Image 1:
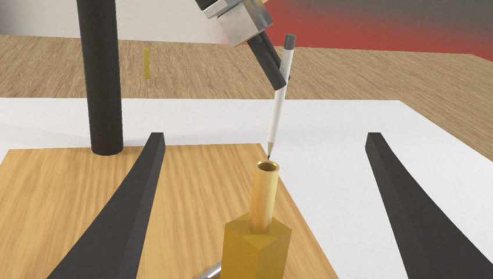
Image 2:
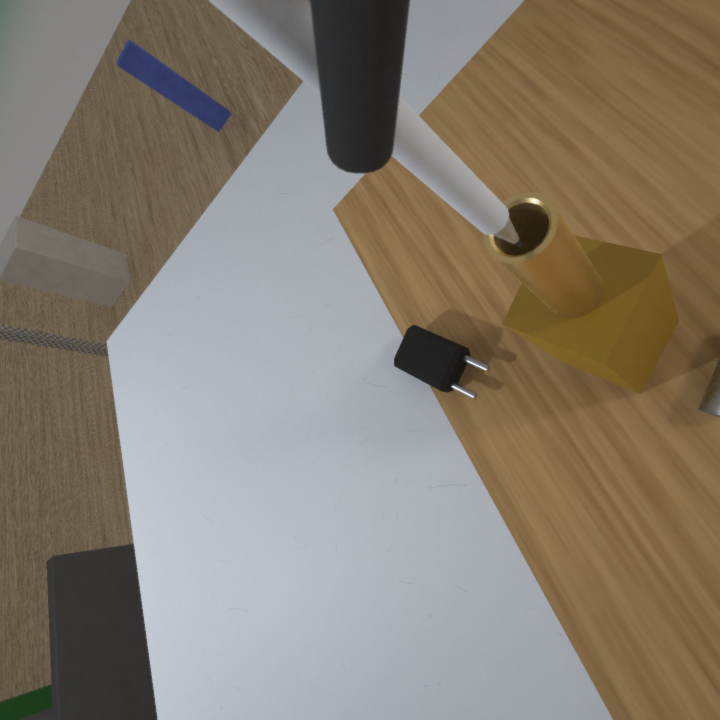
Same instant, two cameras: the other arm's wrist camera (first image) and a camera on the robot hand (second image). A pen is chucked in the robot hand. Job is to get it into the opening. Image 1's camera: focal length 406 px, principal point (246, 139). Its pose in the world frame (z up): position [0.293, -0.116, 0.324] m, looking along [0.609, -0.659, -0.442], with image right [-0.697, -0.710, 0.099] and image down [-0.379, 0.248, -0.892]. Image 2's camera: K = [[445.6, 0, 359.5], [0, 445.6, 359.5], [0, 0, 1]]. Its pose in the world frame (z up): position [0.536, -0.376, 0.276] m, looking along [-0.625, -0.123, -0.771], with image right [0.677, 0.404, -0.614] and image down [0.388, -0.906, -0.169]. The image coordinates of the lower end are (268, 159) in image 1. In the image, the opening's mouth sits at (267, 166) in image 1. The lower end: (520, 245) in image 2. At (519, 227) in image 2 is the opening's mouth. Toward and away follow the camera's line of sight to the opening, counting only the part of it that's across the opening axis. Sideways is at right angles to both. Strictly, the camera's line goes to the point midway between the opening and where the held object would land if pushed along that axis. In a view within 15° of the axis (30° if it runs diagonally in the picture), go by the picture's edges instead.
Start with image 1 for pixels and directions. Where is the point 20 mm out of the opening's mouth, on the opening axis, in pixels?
(270, 144)
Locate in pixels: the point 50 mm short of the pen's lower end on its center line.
(278, 103)
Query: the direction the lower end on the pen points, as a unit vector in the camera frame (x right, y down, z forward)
[-0.14, 0.89, 0.44]
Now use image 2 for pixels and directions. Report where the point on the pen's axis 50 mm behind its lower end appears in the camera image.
(418, 149)
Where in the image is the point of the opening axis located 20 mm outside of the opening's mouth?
(490, 194)
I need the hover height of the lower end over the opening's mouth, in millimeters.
2.6 mm
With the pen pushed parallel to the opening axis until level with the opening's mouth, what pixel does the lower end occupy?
(524, 248)
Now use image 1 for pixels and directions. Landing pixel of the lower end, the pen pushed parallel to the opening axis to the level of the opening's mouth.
(267, 162)
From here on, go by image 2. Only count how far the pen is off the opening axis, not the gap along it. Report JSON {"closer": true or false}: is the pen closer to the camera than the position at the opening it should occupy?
{"closer": true}
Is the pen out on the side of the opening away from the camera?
No
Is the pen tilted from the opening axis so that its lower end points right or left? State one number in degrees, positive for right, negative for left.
2
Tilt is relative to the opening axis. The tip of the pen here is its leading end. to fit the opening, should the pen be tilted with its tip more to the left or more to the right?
left
